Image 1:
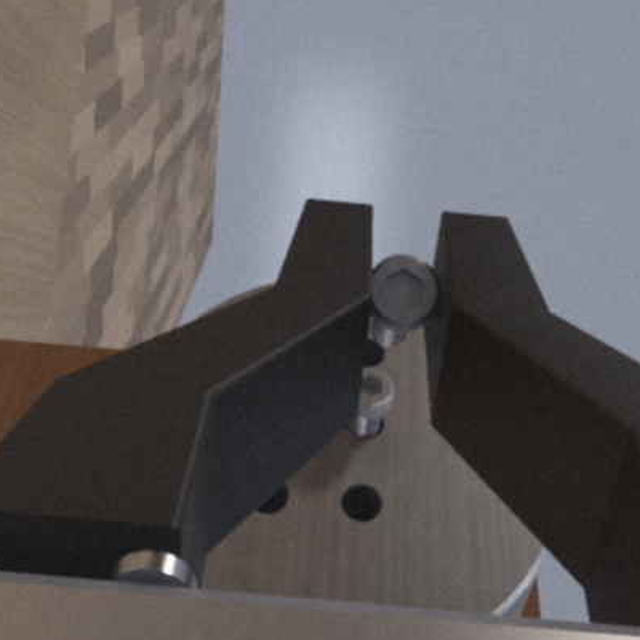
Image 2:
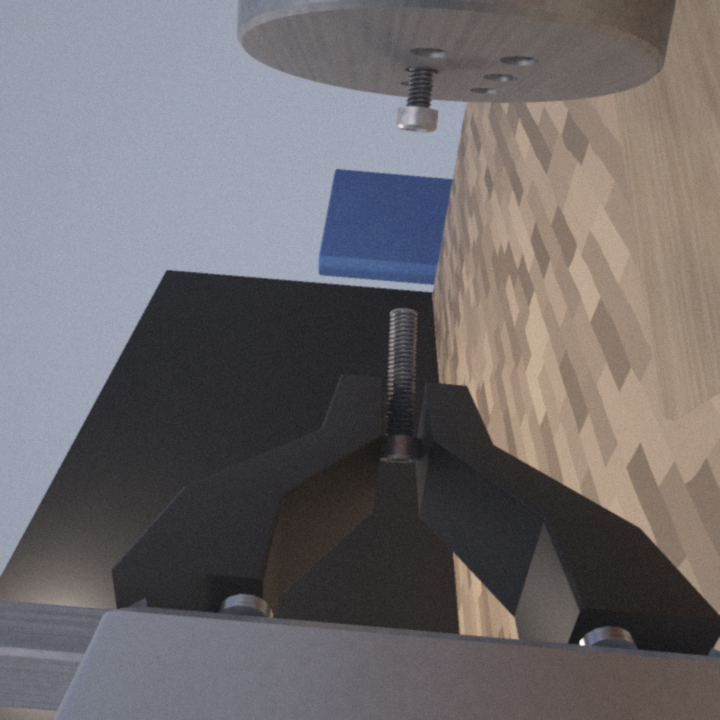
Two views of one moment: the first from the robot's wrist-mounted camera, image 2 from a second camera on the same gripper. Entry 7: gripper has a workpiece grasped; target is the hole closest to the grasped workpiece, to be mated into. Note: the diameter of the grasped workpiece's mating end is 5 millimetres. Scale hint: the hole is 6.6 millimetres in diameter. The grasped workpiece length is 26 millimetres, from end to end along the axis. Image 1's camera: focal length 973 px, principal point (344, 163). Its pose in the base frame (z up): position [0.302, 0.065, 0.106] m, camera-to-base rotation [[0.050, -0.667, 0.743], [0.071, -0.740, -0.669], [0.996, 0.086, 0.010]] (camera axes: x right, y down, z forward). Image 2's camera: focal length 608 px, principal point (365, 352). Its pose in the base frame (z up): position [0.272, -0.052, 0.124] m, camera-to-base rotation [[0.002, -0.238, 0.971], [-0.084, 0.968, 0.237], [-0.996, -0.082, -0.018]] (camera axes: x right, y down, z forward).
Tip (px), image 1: (389, 328)
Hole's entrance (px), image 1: (361, 502)
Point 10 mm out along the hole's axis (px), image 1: (367, 468)
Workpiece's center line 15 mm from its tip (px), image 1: (396, 308)
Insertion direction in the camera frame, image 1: [-0.07, 0.75, 0.66]
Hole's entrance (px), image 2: (429, 52)
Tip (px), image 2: (403, 312)
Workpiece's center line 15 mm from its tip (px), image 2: (401, 393)
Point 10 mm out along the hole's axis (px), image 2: (423, 117)
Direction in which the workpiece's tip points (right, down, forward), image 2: [0.05, -0.96, 0.28]
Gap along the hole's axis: 43 mm
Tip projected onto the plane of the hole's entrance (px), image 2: (430, 52)
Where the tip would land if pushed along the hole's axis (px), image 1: (361, 502)
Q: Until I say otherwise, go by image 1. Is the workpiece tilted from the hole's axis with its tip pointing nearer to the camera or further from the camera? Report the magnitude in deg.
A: 31 degrees further
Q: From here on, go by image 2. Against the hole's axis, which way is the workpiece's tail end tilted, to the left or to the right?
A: Right
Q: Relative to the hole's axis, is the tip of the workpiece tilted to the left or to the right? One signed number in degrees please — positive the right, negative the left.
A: -4
